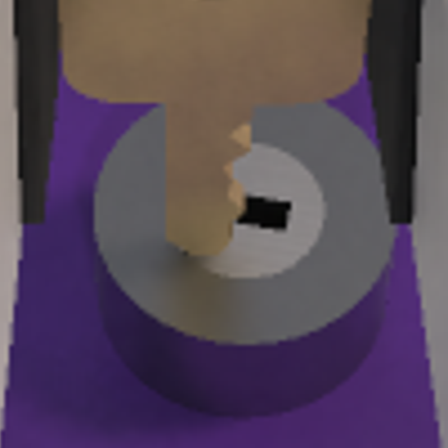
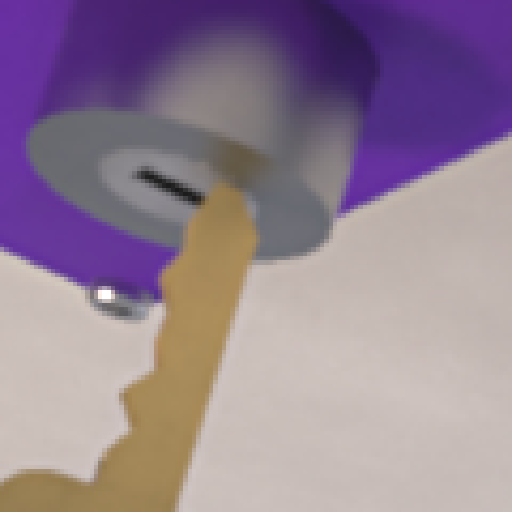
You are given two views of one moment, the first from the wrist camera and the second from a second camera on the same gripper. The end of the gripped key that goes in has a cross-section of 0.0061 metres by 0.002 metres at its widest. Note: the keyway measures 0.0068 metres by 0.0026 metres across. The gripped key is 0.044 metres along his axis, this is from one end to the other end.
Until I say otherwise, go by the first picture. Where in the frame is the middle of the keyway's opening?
[245, 209]

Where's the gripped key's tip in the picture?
[206, 244]

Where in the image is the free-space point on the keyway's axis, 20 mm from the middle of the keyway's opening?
[250, 64]

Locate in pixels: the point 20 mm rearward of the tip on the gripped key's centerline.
[210, 119]

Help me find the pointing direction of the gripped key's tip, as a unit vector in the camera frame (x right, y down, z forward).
[-0.01, 0.57, 0.82]

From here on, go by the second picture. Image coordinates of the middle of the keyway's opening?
[177, 189]

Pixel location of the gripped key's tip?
[226, 192]

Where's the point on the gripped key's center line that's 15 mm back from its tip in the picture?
[169, 377]

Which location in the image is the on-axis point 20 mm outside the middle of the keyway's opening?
[98, 440]

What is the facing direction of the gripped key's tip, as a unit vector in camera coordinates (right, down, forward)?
[0.29, -0.92, 0.27]

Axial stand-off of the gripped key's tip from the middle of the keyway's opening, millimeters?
0.2 mm

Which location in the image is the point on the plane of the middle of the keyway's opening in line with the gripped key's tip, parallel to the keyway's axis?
[227, 189]

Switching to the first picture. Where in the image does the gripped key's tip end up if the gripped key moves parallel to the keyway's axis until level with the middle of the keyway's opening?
[206, 246]

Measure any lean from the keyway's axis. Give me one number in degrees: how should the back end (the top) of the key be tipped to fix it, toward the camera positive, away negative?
-4°

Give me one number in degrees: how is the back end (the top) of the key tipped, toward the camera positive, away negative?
+4°

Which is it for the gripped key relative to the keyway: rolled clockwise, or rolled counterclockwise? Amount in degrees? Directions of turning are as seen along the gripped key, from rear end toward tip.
13 degrees counterclockwise

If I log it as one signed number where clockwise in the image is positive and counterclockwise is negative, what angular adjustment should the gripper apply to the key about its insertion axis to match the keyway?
13°

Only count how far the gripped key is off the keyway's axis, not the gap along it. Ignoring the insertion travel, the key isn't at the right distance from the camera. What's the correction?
Move it farther from the camera.
